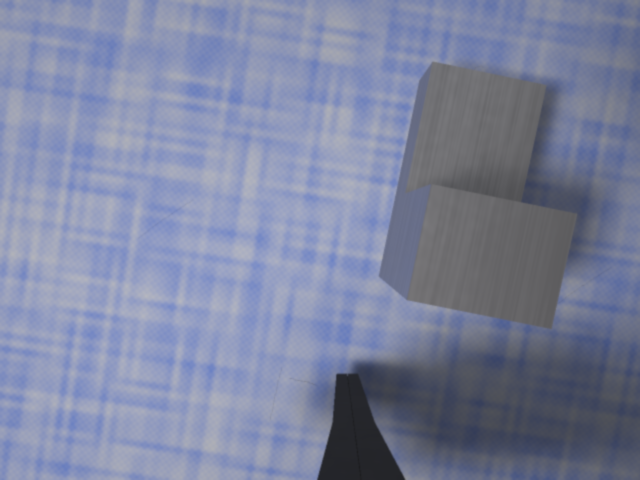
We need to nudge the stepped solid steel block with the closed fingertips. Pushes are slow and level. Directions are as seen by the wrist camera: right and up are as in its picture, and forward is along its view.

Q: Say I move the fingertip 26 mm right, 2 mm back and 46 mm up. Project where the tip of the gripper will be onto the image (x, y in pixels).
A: (417, 265)

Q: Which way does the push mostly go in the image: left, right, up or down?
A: up

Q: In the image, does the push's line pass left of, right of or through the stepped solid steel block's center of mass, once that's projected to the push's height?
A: Through it

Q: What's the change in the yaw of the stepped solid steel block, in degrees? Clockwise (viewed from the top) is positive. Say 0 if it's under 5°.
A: 0
